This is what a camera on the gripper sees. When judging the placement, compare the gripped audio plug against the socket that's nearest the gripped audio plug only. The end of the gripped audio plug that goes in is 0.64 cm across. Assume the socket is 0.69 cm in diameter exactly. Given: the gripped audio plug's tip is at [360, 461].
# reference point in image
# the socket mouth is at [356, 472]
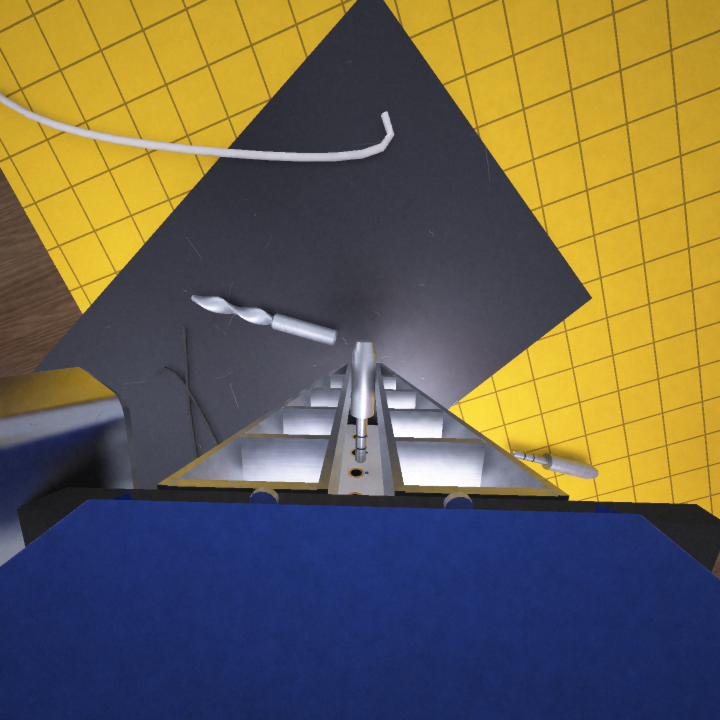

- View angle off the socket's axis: 55°

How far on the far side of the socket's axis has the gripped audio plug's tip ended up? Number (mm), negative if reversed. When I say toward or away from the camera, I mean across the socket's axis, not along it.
1.3
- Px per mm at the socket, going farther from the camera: 1.0
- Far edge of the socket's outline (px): [356, 469]

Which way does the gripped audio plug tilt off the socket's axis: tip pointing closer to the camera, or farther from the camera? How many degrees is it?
0°
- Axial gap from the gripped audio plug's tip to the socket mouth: 6.9 mm
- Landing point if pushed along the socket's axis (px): [360, 471]

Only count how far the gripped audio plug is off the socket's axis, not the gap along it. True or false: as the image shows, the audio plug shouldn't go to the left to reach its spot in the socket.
False

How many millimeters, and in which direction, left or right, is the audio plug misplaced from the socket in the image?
2.4 mm, right
